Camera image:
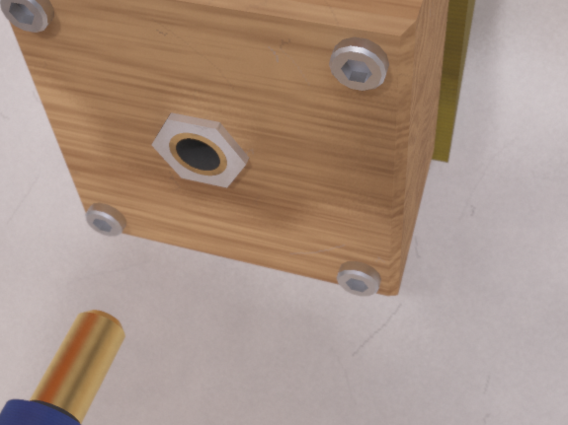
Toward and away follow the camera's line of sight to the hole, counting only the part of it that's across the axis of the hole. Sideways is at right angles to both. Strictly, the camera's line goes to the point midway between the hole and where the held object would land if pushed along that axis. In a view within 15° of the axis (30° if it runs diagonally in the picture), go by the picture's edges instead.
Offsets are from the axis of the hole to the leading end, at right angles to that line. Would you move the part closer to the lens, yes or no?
No
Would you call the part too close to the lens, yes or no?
Yes
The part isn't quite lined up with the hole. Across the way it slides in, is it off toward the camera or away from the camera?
toward
